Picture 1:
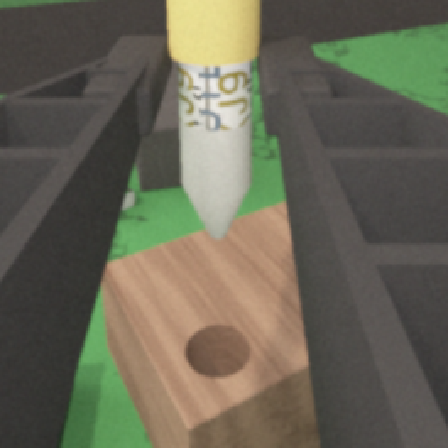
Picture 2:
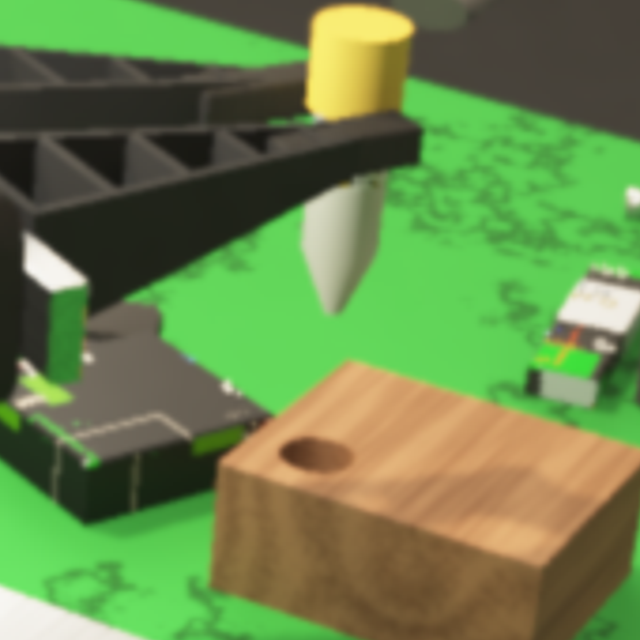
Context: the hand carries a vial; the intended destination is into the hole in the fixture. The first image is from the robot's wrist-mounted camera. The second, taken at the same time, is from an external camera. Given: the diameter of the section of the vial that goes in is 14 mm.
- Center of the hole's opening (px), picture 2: [316, 455]
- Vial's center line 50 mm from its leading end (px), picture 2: [360, 50]
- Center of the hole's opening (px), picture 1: [217, 350]
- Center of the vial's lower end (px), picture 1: [217, 233]
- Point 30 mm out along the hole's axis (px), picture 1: [216, 234]
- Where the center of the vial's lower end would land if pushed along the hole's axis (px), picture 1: [219, 350]
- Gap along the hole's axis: 30.1 mm
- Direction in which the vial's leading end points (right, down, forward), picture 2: [-0.06, 0.85, 0.53]
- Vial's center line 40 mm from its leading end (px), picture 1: [214, 50]
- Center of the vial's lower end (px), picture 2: [333, 311]
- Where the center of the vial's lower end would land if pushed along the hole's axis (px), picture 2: [317, 455]
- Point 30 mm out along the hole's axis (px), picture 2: [332, 311]

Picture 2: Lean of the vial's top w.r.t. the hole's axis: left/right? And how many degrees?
0°
